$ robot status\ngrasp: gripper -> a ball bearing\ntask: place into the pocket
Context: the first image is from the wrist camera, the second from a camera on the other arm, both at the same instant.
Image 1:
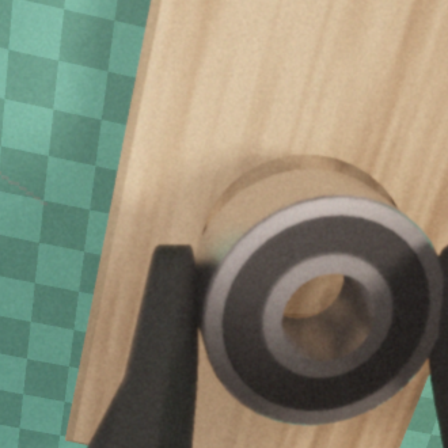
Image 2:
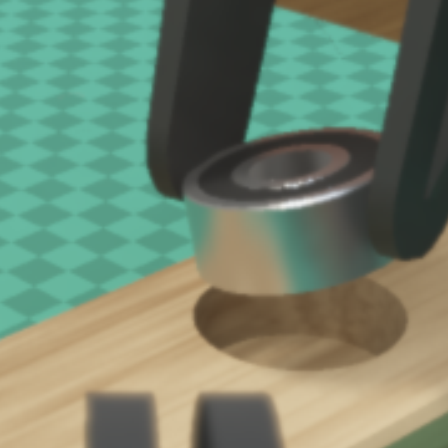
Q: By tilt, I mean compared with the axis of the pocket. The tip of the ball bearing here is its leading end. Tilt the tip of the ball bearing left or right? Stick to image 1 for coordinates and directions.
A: Right
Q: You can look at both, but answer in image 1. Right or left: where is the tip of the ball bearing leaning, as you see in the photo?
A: left
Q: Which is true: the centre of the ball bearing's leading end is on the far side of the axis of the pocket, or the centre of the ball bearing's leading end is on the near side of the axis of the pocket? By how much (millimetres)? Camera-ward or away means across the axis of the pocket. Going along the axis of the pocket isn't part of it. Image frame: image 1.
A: 1.2 mm to the near side
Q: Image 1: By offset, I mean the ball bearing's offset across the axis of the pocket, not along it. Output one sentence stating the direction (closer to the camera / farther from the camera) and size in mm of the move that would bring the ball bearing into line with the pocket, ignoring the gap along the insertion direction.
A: Move it 1.2 mm farther from the camera.
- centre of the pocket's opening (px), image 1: x=304, y=256
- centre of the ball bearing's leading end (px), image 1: x=302, y=279
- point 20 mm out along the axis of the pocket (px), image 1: x=311, y=318
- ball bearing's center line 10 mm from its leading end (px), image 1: x=324, y=311
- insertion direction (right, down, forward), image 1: [0.00, -0.38, 0.92]
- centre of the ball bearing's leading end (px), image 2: x=303, y=248
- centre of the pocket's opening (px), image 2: x=299, y=314
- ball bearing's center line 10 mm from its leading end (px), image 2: x=292, y=178
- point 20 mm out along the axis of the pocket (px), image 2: x=305, y=182
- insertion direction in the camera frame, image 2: [0.04, 0.82, 0.57]
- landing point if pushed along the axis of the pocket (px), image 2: x=299, y=319
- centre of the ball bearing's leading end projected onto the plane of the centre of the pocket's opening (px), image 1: x=299, y=249
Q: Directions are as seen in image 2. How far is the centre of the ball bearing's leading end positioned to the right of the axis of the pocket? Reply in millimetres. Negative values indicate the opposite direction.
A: +0.1
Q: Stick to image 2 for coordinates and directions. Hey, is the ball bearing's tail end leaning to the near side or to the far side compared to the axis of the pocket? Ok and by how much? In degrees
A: 5° to the far side
